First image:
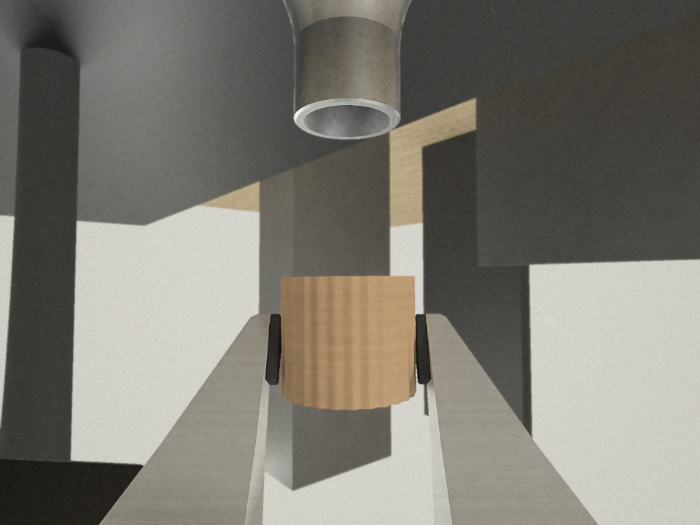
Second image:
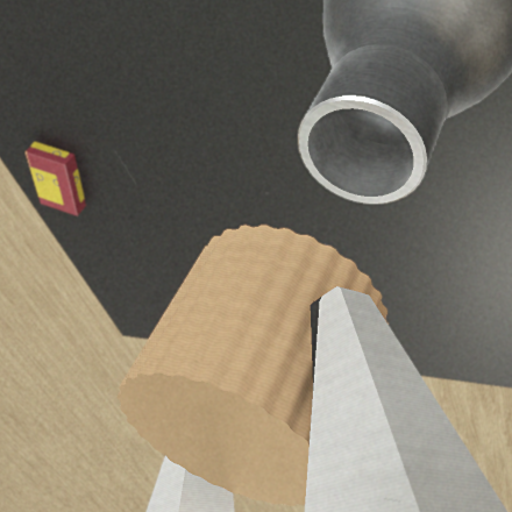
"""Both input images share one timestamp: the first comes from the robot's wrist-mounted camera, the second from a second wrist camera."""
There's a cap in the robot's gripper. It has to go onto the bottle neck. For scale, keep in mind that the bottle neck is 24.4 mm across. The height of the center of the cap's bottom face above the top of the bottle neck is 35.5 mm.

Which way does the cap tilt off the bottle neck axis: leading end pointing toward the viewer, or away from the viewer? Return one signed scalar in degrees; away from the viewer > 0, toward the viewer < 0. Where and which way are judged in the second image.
0
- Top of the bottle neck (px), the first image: x=347, y=122
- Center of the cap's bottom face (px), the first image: x=347, y=276
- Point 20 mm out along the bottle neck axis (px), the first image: x=347, y=209
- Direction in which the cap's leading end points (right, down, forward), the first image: [-0.01, -1.00, 0.03]
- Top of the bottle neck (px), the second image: x=359, y=154
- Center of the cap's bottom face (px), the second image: x=290, y=298
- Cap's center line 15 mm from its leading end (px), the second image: x=252, y=378
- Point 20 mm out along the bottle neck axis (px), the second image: x=324, y=229
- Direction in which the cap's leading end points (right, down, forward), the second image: [0.38, -0.71, 0.60]
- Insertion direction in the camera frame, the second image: [0.37, -0.71, 0.60]
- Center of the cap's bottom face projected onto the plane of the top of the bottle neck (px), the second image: x=358, y=154
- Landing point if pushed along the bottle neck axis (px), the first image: x=347, y=122
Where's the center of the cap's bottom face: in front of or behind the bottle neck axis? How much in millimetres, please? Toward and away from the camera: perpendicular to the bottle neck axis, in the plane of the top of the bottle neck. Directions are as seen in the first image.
0.1 mm behind
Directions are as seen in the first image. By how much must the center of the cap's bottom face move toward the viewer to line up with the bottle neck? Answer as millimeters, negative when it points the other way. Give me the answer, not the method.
0.1
